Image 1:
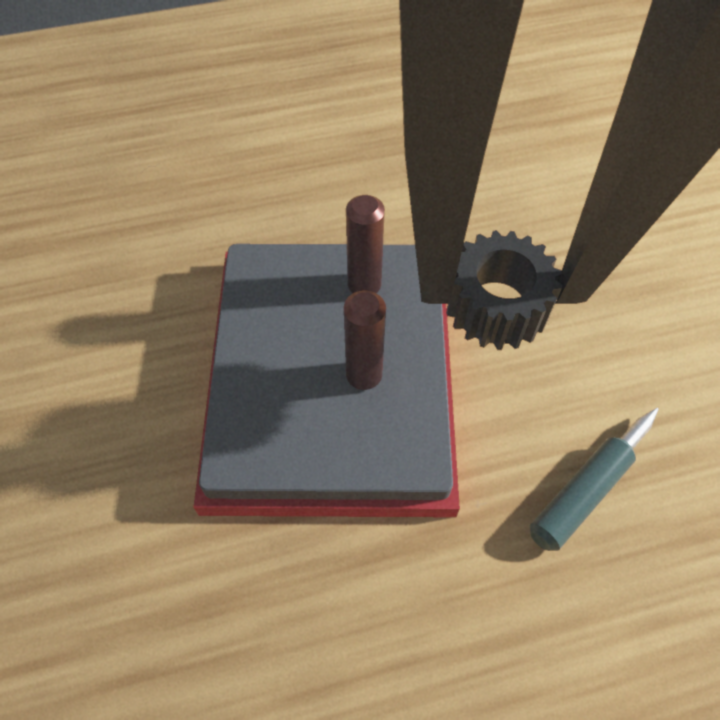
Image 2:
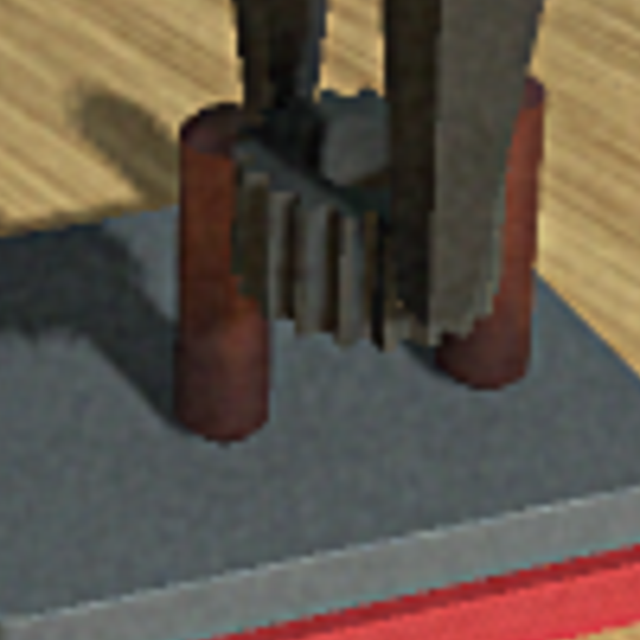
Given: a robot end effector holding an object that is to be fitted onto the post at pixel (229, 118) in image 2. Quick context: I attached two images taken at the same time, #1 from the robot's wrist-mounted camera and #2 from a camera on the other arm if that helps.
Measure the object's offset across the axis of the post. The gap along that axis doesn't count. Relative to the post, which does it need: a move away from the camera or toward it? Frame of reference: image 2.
away
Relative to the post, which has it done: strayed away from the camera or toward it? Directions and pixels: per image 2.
toward
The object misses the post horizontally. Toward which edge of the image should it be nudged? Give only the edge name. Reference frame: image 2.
left
